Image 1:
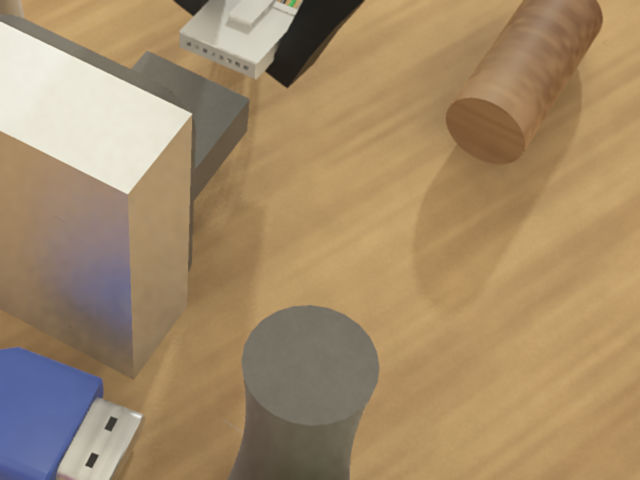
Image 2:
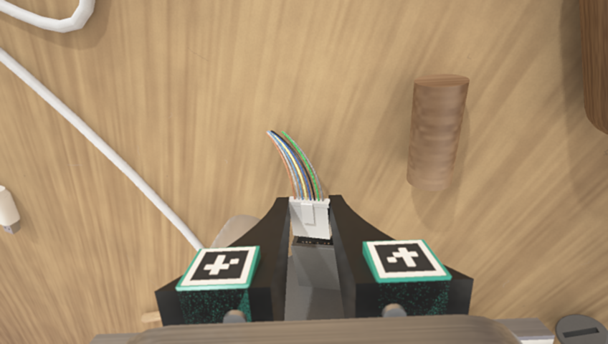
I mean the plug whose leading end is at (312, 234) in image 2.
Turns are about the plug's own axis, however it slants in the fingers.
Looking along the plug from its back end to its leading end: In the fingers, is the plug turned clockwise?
Yes
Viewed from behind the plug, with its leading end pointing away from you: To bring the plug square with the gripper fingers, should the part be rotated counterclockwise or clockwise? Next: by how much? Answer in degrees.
18° counterclockwise
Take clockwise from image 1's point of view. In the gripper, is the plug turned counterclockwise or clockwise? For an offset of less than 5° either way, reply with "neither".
Counterclockwise
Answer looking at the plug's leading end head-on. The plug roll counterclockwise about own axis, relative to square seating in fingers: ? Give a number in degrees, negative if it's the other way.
+18
